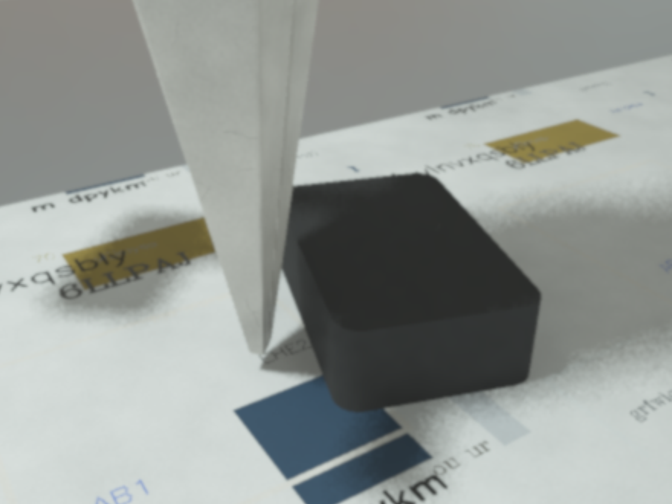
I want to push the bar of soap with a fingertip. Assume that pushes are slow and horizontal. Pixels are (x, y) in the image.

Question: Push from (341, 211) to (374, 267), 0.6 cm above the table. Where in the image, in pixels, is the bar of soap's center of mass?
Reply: (392, 274)

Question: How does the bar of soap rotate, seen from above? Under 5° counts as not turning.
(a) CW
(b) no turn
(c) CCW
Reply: b
